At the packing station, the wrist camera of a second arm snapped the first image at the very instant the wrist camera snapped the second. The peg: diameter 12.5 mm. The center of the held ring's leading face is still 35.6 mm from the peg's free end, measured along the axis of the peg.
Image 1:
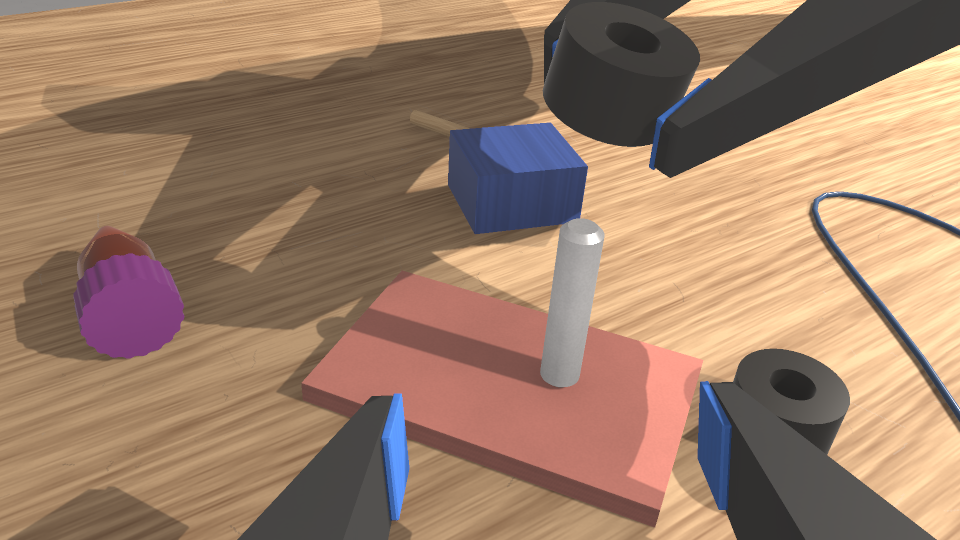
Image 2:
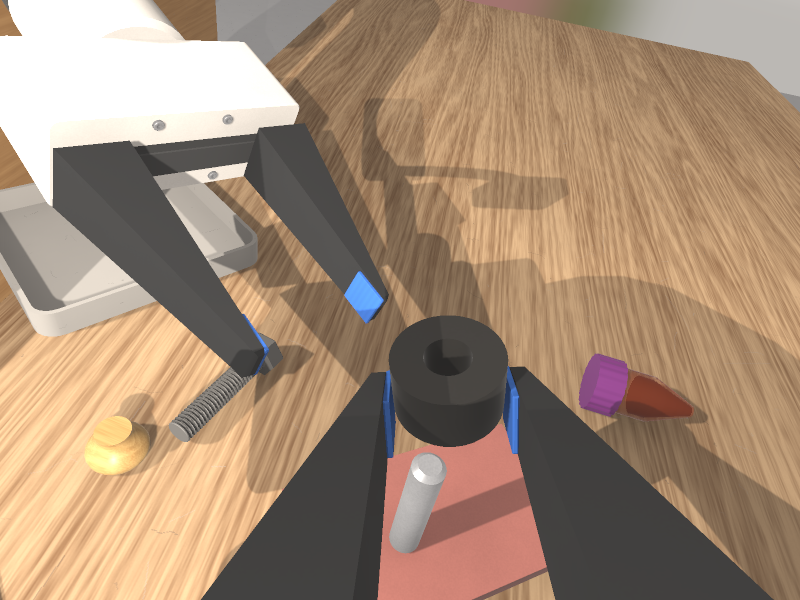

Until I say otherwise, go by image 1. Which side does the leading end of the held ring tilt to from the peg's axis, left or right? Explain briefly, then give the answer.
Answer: Leading end at (605, 107)
10 mm back along its center line: (619, 72)
If it were straight, that would be at (612, 68)
The difference has a component of 7.8 px right
At about 4.19 px/mm, that's 7.8 / 4.19 = 1.9 mm
Its top leans asin(1.9 / 10) = 11° that way, so its leading end points left
Answer: left
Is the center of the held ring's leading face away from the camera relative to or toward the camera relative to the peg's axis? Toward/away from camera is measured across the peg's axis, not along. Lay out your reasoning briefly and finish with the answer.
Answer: Image 1: leading end at (605, 107), peg at (583, 226)
Image 2: leading end at (448, 399), peg at (430, 465)
Let g be the gap along the axis, d the offset away from image 1's camera, and s the offset to the right in image 1
s ≈ 1.0 mm
In image 1 it looks 30.0 mm out along the axis: 0.86 g + 0.52 d = 30.0
In image 2 it looks -1.3 mm across the axis (right is positive): 0.82 d - 0.58 s = -1.3
Solving: g = 35.4 mm, d = -0.9 mm
Answer: toward
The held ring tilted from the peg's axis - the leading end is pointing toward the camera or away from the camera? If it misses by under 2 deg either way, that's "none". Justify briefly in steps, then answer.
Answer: Leading end at (605, 107)
10 mm back along its center line: (619, 72)
If it were straight, that would be at (612, 68)
The difference has a component of 1.8 px toward the camera
At about 1.49 px/mm, that's 1.8 / 1.49 = 1.2 mm
Its top leans asin(1.2 / 10) = 7° that way, so its leading end points away from the camera
Answer: away
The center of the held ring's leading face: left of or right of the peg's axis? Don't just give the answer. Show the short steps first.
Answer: Leading end at (605, 107), peg at (583, 226)
Gap along the axis ≈ 35.6 mm
Pushed straight on, it lands at (586, 228)
Its miss has a component of 3.6 px right
Scale that way ≈ 3.66 px/mm
Offset = 3.6 / 3.66 = 1.0 mm
Answer: right
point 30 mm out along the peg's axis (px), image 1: (598, 125)
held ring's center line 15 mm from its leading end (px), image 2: (448, 366)
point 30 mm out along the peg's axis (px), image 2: (448, 412)
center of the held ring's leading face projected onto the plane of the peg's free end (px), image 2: (426, 464)
